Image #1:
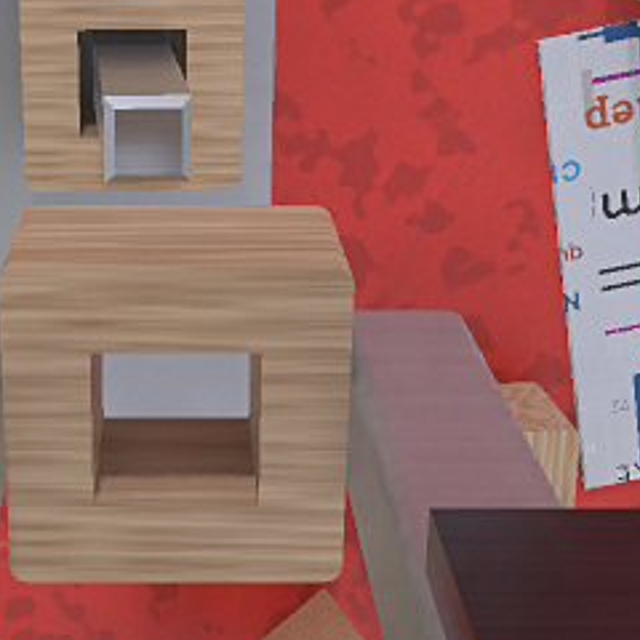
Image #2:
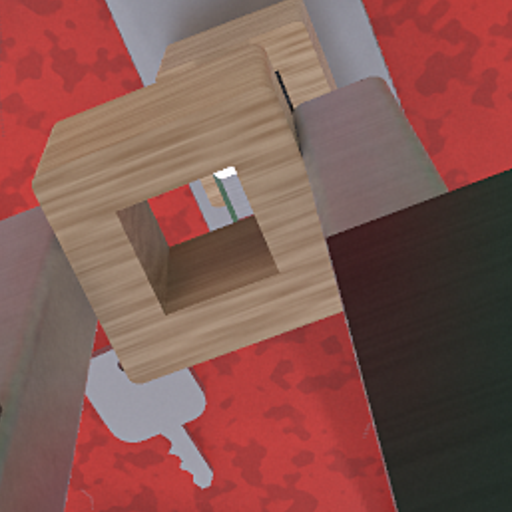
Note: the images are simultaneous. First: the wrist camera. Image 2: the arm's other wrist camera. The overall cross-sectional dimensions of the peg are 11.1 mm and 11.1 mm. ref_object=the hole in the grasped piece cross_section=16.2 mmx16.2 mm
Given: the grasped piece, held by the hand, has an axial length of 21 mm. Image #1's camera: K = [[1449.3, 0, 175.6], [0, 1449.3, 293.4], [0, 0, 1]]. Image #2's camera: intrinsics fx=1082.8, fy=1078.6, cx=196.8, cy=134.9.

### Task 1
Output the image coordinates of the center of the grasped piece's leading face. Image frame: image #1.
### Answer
x=176, y=349
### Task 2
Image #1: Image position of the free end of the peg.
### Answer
x=148, y=141
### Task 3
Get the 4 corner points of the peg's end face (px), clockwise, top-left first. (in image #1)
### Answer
x=114, y=108, x=182, y=107, x=182, y=173, x=115, y=174
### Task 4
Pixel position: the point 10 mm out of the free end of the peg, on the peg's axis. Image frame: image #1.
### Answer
x=153, y=160
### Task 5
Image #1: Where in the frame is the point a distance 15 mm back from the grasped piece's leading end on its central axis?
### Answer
x=176, y=405
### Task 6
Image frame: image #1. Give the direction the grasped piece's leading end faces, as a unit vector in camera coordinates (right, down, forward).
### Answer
[0.00, -0.33, 0.94]
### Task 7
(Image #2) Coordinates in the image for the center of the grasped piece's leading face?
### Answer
x=198, y=181
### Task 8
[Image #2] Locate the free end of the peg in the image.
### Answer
x=251, y=191
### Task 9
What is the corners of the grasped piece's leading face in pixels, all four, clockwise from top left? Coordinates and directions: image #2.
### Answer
x=48, y=124, x=261, y=39, x=342, y=236, x=140, y=311
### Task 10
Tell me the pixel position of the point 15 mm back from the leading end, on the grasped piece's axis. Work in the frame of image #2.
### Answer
x=198, y=223
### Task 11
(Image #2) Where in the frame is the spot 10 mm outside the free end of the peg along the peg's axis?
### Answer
x=249, y=215
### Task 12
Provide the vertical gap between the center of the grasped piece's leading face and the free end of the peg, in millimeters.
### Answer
29.8 mm
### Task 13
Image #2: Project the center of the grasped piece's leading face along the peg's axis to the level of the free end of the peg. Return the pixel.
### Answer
x=210, y=112
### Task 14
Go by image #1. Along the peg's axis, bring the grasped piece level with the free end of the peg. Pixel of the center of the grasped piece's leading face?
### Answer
x=157, y=265
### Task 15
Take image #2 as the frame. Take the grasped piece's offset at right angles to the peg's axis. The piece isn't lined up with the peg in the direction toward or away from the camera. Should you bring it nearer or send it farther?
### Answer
Farther
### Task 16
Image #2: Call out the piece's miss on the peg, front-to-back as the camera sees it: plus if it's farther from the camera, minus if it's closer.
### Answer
-14.0 mm
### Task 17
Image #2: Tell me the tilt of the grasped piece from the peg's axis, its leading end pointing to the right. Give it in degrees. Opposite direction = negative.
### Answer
-4
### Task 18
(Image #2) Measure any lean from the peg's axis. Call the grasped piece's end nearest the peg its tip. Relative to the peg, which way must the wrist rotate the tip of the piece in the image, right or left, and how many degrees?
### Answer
Right, 4 degrees
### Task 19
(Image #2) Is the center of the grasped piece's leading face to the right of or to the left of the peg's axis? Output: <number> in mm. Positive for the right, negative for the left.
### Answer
-8.7
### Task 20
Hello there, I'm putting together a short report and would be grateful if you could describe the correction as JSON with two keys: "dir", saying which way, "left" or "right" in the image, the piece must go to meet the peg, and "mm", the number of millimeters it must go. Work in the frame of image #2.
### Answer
{"dir": "right", "mm": 8.7}
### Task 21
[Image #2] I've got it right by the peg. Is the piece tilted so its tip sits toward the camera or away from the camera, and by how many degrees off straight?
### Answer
Tip away from the camera, 2°
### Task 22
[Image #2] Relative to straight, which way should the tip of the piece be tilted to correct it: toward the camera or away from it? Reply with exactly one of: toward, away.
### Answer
toward
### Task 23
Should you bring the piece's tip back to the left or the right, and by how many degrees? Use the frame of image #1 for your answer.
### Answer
The left, 4°
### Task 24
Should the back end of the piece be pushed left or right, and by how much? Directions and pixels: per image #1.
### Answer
Right, 4°
